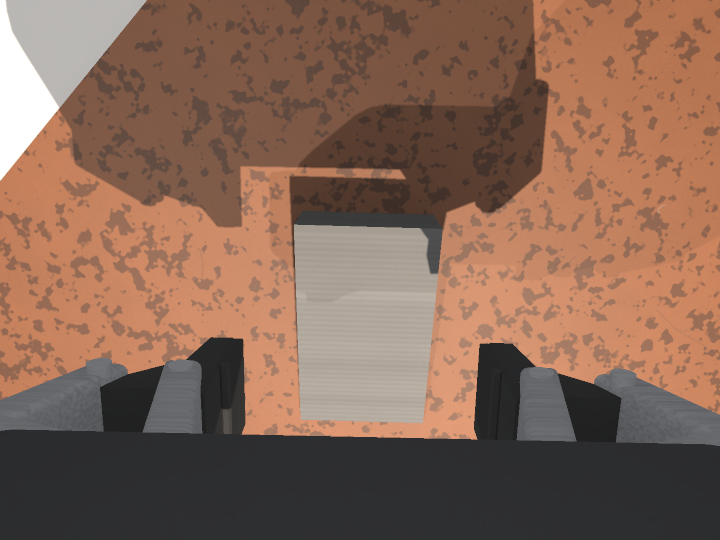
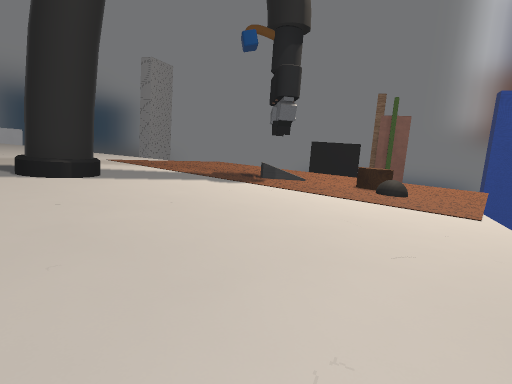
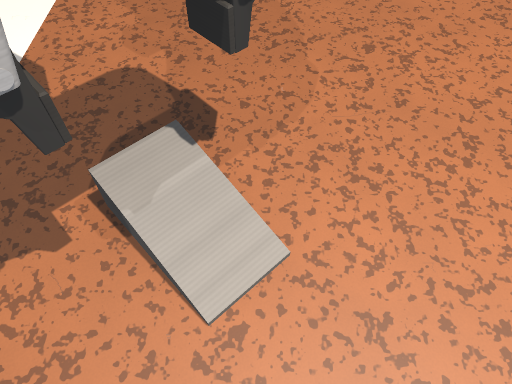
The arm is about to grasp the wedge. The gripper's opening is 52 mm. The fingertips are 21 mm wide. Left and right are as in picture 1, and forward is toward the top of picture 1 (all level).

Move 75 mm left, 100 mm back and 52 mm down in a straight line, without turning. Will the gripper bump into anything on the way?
No
